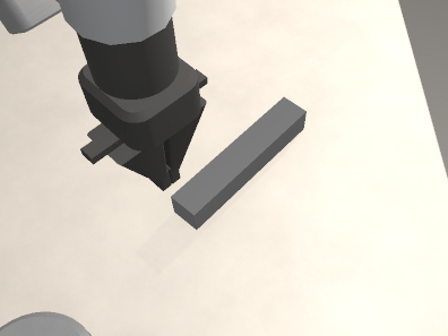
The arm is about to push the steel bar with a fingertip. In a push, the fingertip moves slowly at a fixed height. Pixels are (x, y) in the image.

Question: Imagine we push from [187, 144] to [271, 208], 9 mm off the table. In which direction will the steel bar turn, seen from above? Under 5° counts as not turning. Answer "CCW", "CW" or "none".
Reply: CCW
